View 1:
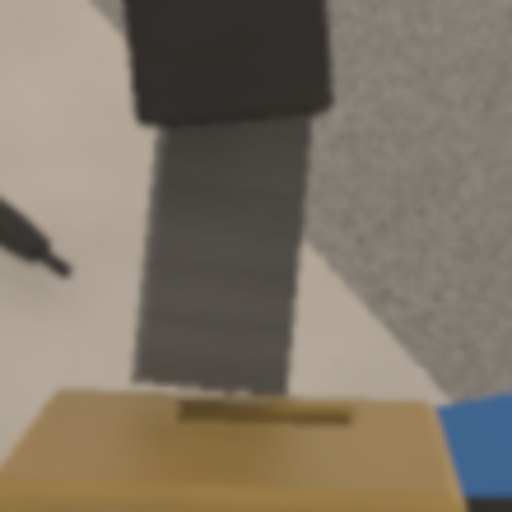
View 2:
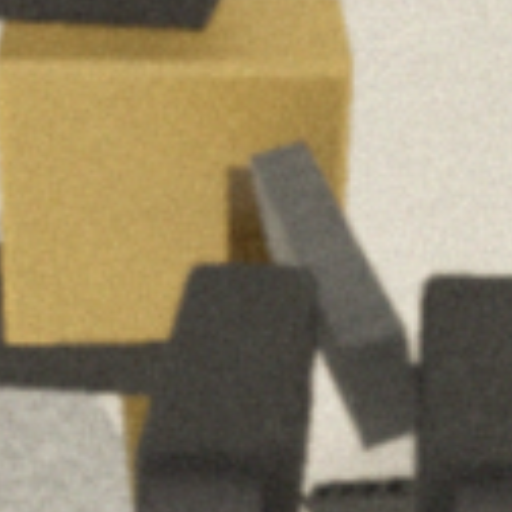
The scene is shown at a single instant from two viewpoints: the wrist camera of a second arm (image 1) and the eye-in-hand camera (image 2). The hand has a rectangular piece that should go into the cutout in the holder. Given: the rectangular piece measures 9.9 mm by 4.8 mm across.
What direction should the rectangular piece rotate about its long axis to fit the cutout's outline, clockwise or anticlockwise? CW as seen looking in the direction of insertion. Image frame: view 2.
clockwise
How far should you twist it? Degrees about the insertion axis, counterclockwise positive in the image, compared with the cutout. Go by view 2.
-13
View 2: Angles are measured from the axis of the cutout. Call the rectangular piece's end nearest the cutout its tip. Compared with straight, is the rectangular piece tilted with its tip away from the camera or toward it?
It's tilted with its tip toward the camera.
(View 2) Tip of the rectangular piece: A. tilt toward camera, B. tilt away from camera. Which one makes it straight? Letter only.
B
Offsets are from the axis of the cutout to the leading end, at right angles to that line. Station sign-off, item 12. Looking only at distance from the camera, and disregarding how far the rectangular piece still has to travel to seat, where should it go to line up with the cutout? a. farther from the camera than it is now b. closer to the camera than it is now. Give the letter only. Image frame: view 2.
a
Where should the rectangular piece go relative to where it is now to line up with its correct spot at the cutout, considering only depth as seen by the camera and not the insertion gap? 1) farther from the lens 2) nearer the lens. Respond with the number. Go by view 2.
1
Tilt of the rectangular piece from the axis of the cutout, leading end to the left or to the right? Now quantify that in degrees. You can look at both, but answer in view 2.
12° left
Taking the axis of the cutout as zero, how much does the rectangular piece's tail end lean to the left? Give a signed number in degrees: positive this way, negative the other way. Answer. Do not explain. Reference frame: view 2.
-12
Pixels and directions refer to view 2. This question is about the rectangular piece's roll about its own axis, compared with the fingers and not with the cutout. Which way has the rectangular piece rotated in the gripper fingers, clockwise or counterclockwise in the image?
Counterclockwise
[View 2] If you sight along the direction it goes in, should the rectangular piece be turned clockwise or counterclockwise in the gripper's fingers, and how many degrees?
Clockwise, 11 degrees
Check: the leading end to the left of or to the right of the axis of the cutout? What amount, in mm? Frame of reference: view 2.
2.1 mm right
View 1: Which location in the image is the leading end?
x=208, y=389
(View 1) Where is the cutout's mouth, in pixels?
x=263, y=412
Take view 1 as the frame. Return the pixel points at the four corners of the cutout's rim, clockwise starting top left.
x=182, y=401, x=348, y=406, x=349, y=425, x=175, y=419
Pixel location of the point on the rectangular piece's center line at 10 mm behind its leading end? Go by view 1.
x=222, y=242
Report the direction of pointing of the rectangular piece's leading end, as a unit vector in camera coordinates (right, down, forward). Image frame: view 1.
[-0.09, 0.99, -0.08]
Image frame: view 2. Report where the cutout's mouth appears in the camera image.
x=264, y=227
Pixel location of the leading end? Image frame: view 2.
x=286, y=194
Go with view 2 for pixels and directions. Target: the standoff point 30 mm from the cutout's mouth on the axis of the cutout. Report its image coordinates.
x=282, y=443
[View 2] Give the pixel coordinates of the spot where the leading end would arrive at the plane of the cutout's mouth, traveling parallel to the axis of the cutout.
x=285, y=188
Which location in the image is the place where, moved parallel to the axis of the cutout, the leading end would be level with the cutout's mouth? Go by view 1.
x=207, y=406
